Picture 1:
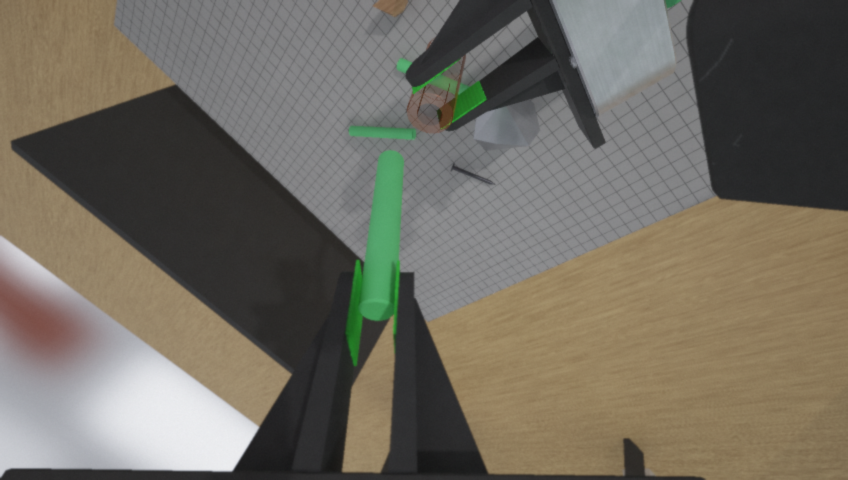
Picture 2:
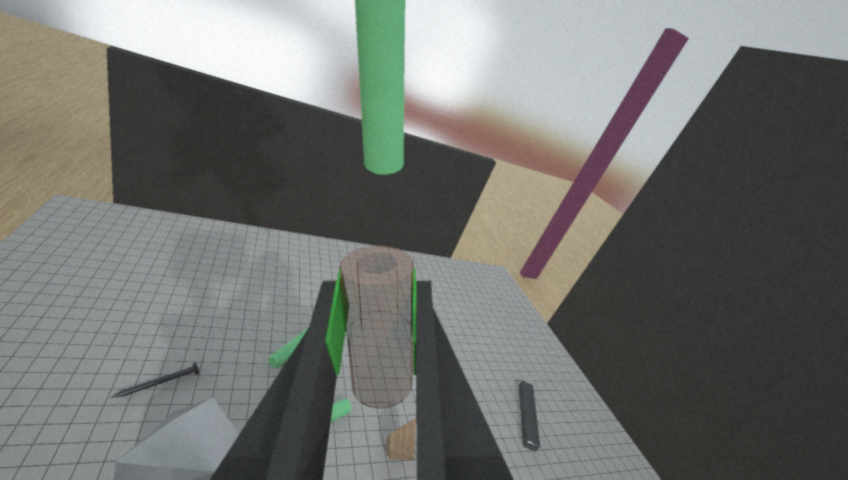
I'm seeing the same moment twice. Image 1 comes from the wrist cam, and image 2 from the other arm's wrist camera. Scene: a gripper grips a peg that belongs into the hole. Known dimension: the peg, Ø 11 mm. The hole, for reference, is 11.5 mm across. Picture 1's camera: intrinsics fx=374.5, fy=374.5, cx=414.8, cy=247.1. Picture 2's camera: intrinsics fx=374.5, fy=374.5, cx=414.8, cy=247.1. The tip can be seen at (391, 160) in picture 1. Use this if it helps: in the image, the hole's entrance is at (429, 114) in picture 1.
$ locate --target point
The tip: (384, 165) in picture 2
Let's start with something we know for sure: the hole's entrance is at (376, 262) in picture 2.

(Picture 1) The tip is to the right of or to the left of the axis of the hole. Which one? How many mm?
10.3 mm left
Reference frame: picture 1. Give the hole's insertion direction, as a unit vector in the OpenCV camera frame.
[0.19, -0.82, 0.54]
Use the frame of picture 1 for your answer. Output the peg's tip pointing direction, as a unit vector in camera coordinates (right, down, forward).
[0.01, -0.73, 0.68]
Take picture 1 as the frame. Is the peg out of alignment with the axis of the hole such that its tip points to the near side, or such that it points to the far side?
far side
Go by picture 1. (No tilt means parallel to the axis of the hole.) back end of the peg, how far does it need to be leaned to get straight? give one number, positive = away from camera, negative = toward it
+12°
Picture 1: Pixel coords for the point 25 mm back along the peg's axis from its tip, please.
(387, 198)
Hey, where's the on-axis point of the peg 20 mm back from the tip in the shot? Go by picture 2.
(382, 95)
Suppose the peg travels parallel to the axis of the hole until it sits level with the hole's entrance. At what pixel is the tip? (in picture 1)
(402, 124)
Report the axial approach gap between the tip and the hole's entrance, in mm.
24.0
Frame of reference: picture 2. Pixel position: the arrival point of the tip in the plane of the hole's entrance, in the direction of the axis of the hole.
(386, 239)
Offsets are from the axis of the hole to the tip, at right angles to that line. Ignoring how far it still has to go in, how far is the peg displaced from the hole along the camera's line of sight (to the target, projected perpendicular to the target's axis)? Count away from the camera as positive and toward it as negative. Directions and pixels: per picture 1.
+9.8 mm
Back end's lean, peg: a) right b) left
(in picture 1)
a
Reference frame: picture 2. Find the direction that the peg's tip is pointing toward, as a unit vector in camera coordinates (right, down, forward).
[-0.04, 0.73, 0.68]
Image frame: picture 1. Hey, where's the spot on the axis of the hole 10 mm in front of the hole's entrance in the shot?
(425, 129)
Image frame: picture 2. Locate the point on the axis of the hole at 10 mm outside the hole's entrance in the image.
(375, 231)
